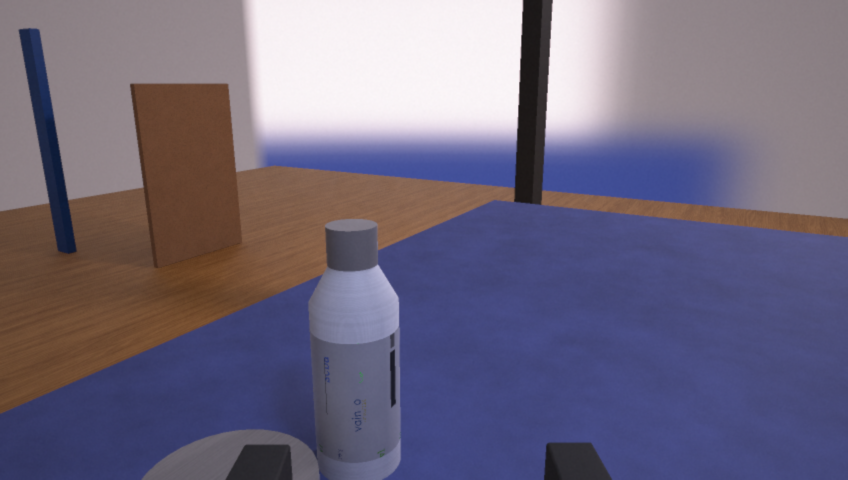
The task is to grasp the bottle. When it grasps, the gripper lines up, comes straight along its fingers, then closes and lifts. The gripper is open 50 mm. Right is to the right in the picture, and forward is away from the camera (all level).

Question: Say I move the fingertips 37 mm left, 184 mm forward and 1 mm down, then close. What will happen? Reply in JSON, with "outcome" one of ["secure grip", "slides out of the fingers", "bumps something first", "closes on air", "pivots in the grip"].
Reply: {"outcome": "closes on air"}

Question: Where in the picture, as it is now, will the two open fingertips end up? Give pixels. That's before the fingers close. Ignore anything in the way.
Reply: (300, 239) and (398, 238)

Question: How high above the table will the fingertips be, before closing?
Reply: 142 mm
